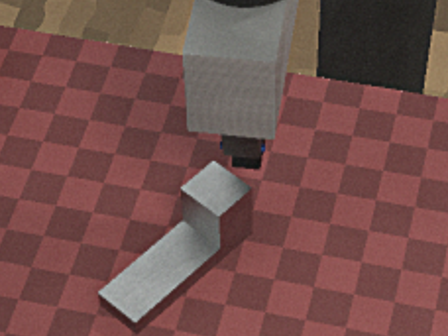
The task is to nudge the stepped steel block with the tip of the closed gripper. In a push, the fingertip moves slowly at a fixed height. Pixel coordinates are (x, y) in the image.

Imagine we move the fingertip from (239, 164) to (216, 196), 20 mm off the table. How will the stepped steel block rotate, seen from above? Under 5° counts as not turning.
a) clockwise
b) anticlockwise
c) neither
c
